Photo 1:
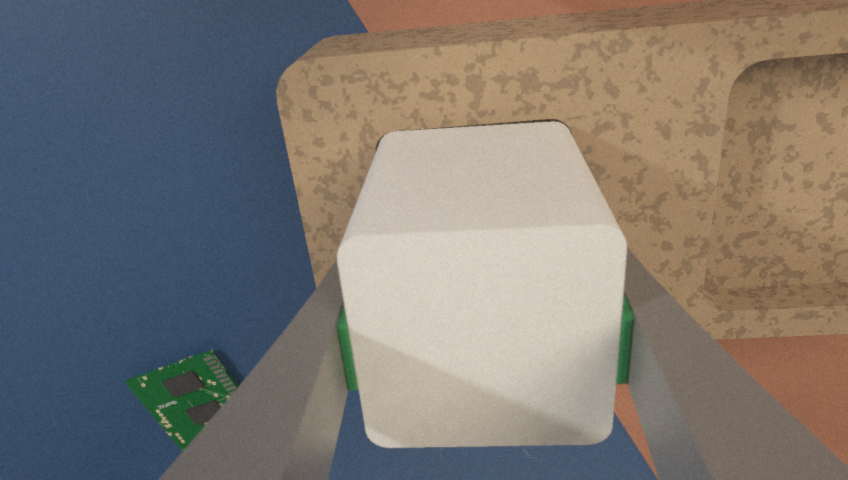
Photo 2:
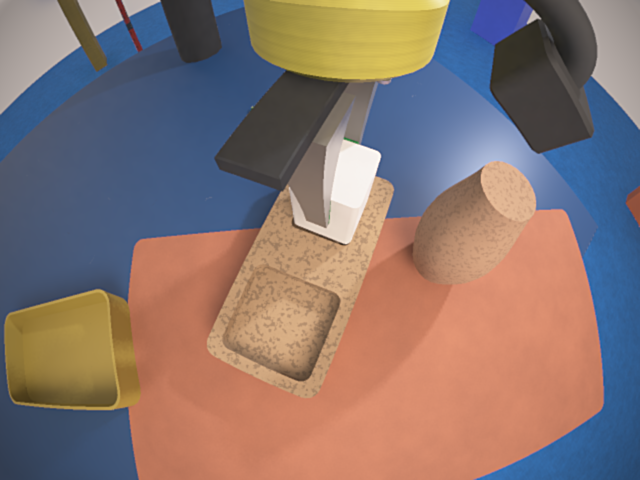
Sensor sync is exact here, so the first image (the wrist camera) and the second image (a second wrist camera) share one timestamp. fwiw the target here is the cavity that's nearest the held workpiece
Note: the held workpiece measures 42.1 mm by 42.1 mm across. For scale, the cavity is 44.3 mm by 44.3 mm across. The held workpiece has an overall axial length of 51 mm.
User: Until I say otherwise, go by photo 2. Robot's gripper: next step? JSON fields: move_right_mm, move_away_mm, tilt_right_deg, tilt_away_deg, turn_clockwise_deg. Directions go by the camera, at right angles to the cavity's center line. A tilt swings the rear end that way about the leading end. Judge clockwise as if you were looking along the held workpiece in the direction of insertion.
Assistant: {"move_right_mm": -1.5, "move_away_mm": 0.5, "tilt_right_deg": 0, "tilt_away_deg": 0, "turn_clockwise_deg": -1}
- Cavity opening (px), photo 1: (476, 215)
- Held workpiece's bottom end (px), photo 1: (476, 214)
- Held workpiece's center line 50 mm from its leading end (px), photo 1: (483, 346)
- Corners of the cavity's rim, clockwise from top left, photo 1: (372, 132), (572, 117), (570, 289), (395, 298)
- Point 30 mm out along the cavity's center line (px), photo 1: (479, 281)
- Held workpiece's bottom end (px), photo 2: (331, 209)
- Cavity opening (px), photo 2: (329, 210)
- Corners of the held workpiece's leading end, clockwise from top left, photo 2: (316, 177), (368, 196), (348, 245), (292, 223)
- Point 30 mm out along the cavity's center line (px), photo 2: (331, 187)
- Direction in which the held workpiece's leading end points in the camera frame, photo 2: [-0.01, 0.37, 0.93]
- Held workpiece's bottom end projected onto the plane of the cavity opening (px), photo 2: (331, 211)
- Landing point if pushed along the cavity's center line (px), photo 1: (476, 209)
